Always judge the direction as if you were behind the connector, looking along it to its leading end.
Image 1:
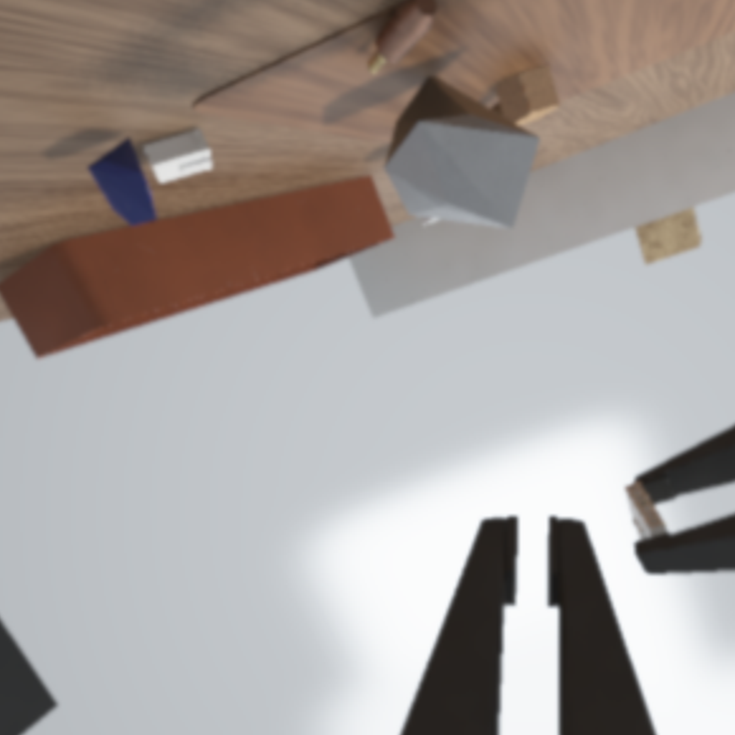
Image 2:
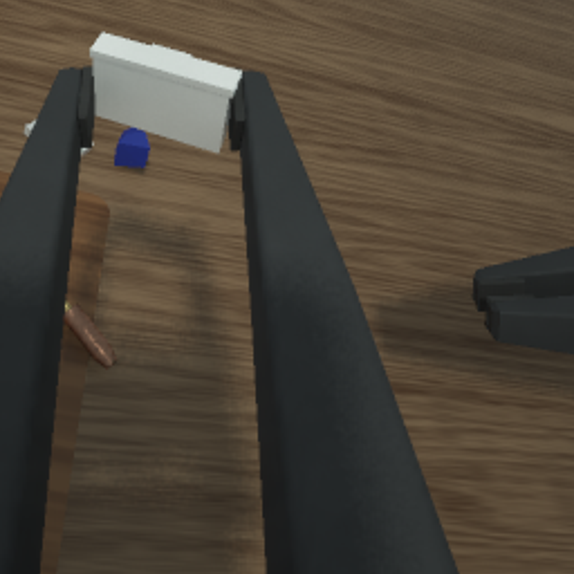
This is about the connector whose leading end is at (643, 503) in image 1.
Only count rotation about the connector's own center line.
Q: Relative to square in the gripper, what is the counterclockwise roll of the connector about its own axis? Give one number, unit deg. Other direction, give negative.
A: -19

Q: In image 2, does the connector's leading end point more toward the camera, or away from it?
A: Away

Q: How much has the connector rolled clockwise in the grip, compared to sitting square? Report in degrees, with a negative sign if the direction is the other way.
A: 19
